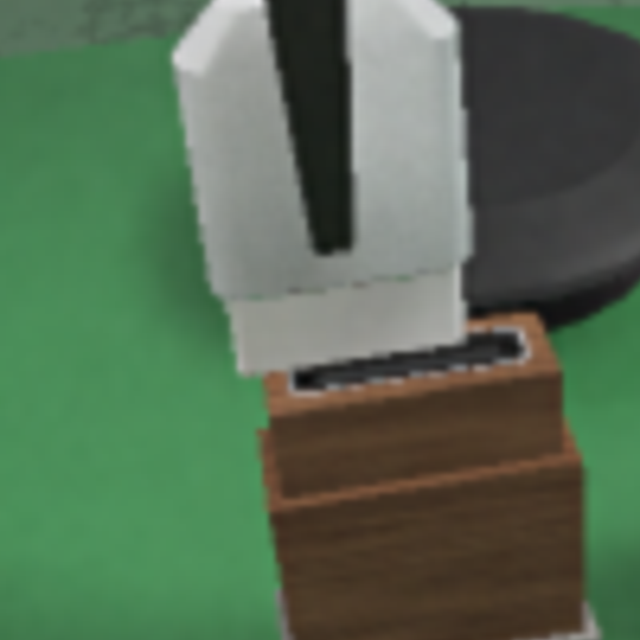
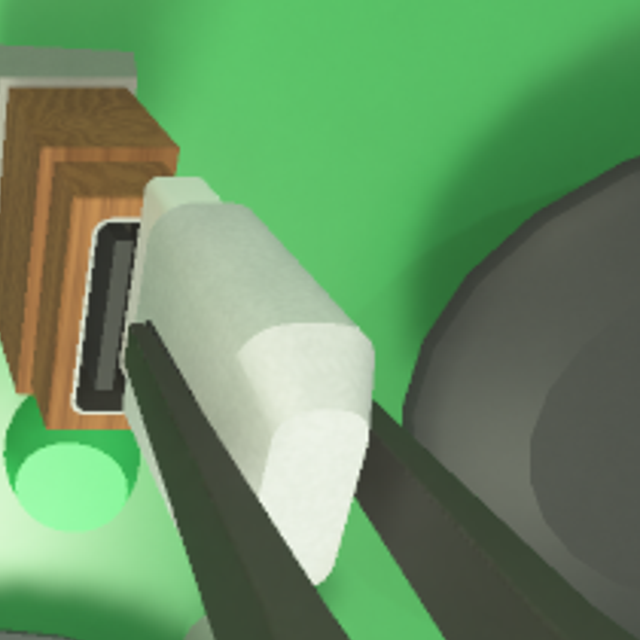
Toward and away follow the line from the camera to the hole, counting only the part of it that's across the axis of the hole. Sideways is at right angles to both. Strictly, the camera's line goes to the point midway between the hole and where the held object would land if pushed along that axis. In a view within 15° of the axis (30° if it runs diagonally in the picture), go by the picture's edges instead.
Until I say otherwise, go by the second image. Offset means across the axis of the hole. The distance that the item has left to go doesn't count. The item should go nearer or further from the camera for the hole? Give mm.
Further, 2.7 mm.
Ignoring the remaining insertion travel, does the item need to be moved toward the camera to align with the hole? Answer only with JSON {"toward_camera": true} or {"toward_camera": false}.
{"toward_camera": false}
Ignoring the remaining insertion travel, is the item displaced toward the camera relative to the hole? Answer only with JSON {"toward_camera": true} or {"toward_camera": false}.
{"toward_camera": true}
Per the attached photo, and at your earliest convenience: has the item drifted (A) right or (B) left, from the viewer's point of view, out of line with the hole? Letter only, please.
A
